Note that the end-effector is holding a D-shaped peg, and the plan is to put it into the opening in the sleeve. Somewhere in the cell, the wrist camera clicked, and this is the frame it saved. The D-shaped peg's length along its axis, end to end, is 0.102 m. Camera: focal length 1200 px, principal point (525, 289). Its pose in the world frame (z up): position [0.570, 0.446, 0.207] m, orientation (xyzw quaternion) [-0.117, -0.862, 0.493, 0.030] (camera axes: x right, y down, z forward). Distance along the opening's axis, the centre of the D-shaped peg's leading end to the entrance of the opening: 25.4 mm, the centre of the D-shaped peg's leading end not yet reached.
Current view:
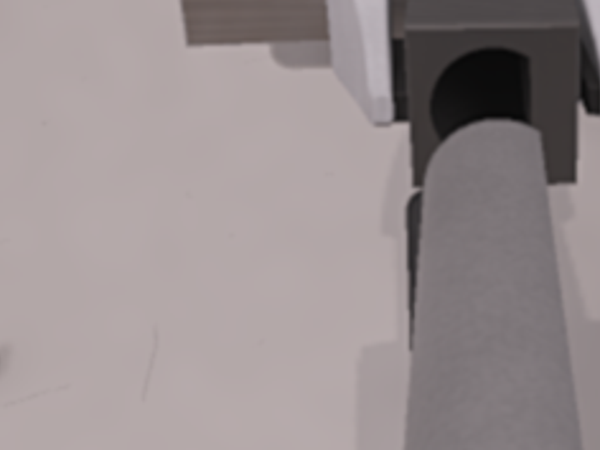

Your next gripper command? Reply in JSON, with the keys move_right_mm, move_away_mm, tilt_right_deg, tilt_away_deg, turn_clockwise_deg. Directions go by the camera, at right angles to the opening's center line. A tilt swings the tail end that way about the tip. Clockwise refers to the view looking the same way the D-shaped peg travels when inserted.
{"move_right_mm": 0.0, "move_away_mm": 0.0, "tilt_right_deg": 0, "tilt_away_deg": 0, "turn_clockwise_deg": 0}
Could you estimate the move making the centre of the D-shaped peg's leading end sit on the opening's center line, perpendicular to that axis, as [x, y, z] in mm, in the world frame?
[0.0, 0.0, 0.0]
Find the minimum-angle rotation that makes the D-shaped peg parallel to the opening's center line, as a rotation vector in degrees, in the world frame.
[0, 0, 0]
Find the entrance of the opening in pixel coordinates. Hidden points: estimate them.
(493, 109)
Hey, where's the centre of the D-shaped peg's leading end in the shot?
(497, 186)
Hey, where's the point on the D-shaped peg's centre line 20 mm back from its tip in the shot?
(501, 266)
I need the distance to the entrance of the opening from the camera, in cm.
16.4 cm
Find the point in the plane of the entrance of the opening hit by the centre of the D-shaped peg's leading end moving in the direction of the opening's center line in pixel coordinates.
(493, 109)
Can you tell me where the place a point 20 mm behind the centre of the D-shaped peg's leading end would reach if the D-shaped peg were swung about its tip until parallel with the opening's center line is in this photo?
(501, 266)
